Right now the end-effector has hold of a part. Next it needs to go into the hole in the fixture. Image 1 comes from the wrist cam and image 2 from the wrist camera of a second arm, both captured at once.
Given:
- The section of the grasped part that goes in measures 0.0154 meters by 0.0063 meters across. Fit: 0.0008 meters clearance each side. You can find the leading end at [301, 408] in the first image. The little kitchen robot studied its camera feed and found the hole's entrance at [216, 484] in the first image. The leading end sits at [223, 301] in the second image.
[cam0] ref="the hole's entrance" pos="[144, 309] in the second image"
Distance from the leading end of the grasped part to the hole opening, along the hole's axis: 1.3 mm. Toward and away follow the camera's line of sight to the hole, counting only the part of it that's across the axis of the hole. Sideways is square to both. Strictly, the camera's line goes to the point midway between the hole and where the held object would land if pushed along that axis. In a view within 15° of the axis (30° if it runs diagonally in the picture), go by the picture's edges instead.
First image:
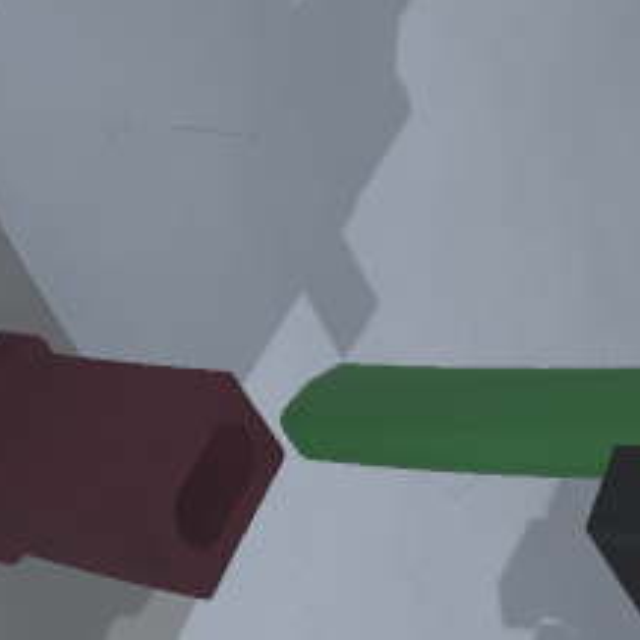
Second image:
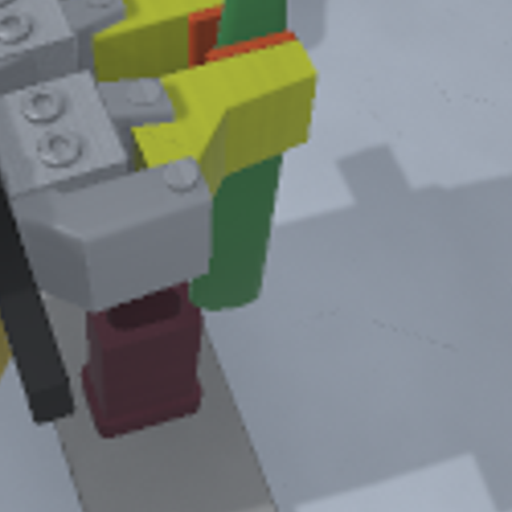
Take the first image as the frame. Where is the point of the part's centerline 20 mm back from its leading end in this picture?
[438, 417]
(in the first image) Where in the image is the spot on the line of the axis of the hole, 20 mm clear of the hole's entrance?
[359, 501]
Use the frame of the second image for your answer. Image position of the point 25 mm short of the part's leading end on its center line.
[230, 239]
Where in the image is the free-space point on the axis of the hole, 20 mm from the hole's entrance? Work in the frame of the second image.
[145, 259]
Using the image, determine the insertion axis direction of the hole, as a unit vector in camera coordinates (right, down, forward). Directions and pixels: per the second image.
[0.06, 0.37, 0.93]
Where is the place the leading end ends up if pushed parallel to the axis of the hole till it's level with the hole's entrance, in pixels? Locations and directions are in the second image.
[223, 305]
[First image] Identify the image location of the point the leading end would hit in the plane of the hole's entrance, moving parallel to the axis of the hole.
[293, 407]
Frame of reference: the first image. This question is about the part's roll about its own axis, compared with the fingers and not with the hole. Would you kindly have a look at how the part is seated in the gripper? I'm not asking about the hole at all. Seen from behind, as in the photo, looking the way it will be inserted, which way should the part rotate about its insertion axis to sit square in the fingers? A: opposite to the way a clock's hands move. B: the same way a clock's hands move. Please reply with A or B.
A
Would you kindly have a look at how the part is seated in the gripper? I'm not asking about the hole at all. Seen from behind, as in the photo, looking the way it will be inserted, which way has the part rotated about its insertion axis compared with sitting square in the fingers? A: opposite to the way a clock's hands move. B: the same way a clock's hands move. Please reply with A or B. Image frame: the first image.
B
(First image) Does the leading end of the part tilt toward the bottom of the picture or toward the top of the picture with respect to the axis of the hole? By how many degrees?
1 degree up
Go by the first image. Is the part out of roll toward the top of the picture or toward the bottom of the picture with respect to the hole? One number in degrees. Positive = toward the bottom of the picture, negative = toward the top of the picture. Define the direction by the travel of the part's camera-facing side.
-10
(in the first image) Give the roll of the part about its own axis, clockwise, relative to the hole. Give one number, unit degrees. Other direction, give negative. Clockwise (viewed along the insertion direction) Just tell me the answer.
10
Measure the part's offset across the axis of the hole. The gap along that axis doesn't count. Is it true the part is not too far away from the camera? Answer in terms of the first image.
No
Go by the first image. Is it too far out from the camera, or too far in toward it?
Too far out from the camera, 14 mm.
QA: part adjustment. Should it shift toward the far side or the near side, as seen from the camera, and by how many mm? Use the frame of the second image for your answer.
Near side, 3 mm
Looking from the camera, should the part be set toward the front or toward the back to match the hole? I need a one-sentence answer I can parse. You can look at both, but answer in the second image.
It should be set toward the front.
